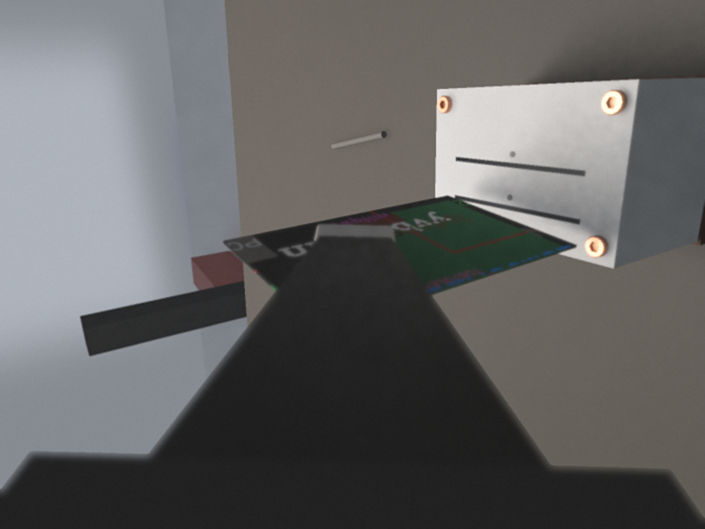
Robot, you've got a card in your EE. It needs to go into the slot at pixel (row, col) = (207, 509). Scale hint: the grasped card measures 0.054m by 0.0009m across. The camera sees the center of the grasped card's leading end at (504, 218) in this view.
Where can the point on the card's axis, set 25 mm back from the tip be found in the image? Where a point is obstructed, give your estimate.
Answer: (448, 232)
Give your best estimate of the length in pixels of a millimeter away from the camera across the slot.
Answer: 2.2
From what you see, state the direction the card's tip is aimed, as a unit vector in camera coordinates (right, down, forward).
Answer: [0.84, -0.22, 0.50]
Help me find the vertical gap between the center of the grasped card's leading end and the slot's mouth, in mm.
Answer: 7.9
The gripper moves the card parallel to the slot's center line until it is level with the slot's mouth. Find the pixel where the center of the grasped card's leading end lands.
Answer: (521, 214)
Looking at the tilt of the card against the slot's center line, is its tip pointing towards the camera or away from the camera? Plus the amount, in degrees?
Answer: 1° away
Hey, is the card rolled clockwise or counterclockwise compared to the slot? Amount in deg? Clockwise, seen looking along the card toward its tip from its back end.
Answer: 8° clockwise
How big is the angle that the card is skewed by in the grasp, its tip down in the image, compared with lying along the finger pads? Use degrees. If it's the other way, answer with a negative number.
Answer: 0
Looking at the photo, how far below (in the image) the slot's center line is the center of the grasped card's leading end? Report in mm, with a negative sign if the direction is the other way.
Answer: +3.1
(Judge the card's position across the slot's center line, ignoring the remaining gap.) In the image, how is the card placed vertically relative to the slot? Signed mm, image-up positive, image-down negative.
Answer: -3.1 mm
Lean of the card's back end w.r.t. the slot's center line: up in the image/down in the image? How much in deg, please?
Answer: 2° down
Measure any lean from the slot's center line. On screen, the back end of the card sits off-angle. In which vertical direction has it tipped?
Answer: Down
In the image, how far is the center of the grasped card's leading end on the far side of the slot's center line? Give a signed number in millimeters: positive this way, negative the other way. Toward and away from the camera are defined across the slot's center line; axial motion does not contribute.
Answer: -4.6
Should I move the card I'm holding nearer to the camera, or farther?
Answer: I should move it farther.
